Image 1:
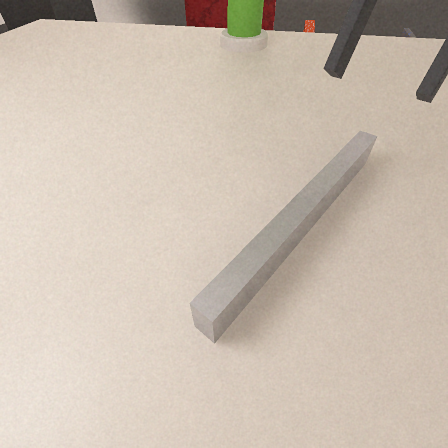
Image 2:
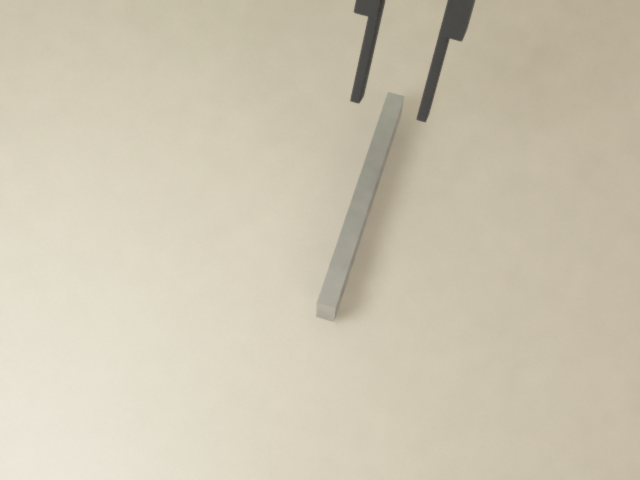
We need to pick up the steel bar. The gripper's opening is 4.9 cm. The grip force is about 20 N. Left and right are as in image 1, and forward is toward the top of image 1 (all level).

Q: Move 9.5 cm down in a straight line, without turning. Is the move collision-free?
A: No
